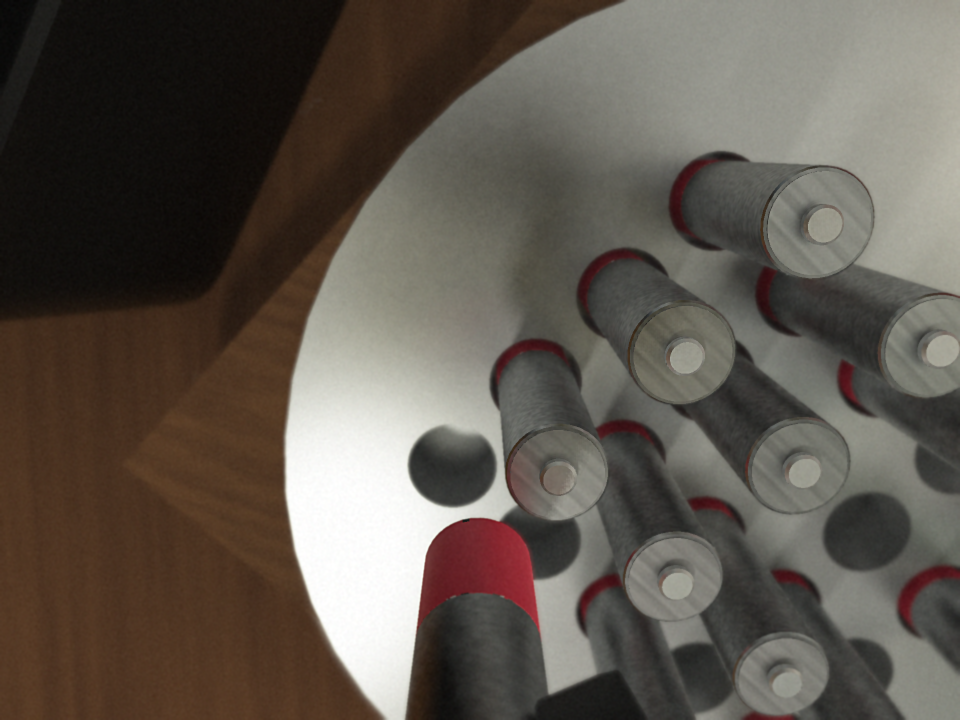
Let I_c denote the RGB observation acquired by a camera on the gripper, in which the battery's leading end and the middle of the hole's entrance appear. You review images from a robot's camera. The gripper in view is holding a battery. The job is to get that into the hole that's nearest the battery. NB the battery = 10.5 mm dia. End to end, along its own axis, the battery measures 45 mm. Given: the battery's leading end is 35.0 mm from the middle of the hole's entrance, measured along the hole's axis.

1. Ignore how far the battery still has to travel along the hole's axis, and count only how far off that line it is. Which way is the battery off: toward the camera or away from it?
Toward the camera, 4 mm.
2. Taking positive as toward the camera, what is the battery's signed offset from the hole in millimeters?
+4 mm
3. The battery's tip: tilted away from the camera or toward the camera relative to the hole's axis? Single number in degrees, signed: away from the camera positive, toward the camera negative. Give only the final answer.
0
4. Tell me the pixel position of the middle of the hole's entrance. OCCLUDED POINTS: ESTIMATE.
(452, 466)
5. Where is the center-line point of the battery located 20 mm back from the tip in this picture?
(478, 700)
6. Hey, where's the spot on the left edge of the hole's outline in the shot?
(407, 464)
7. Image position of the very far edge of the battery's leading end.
(475, 609)
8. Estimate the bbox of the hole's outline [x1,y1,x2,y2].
[407, 424, 496, 507]
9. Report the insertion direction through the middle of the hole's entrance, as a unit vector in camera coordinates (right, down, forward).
[0.00, -0.26, 0.97]
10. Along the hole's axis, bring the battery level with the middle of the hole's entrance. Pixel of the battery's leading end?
(478, 438)
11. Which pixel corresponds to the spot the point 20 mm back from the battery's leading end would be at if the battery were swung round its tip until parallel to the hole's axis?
(477, 700)
